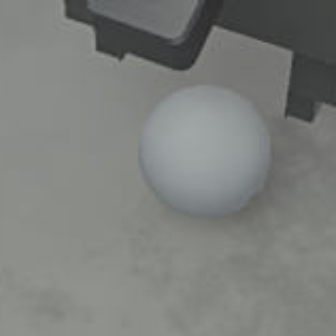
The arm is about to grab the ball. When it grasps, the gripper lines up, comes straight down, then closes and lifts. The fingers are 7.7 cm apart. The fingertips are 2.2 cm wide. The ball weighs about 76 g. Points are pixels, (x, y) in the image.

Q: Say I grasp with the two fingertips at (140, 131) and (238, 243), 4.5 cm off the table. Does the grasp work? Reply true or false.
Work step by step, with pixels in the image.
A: Way in: a finger hits the ball at (159, 111).
Answer: false
